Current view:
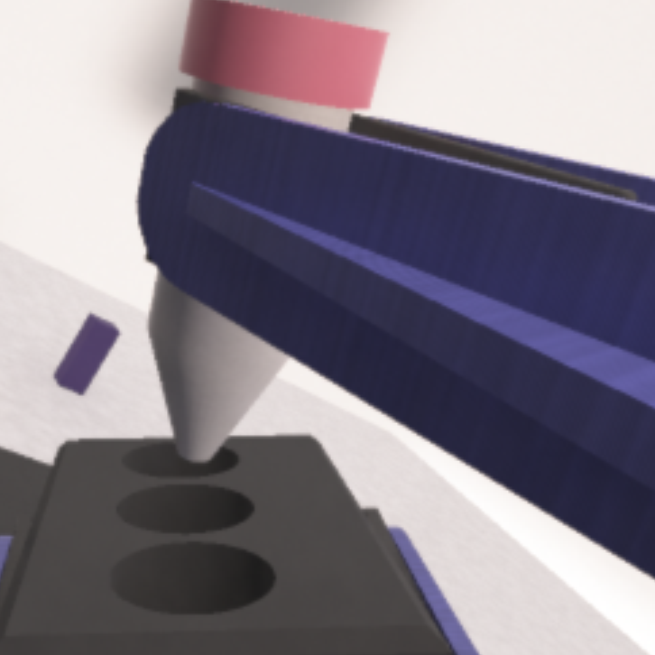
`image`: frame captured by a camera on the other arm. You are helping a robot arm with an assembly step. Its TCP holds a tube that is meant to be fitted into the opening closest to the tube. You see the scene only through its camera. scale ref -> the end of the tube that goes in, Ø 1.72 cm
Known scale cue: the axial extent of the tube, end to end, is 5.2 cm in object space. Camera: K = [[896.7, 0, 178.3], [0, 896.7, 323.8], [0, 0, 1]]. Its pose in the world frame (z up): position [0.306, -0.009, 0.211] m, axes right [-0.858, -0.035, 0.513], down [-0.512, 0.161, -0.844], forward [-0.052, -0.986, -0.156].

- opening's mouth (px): (192, 575)
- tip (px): (194, 452)
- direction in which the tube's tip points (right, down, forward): [-0.18, 0.92, 0.34]
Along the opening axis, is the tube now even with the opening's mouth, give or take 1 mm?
no
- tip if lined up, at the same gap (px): (190, 458)
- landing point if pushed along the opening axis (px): (195, 567)
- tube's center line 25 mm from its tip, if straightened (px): (191, 249)
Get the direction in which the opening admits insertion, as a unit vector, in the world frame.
[-0.52, 0.00, -0.85]
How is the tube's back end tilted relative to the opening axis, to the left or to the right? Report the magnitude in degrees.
11° right
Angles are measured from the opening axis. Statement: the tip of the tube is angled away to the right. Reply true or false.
false
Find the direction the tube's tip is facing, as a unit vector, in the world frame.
[-0.33, -0.19, -0.93]
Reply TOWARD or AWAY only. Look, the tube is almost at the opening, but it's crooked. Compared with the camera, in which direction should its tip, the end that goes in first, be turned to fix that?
TOWARD
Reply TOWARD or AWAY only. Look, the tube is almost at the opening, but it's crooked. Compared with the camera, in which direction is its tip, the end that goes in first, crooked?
AWAY
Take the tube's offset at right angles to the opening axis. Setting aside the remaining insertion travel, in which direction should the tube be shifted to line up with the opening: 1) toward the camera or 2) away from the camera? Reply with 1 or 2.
1
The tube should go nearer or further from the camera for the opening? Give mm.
Nearer, 2.1 mm.
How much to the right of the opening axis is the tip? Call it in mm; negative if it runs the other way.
0.4
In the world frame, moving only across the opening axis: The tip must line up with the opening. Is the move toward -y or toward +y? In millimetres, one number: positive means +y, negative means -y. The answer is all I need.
2.2
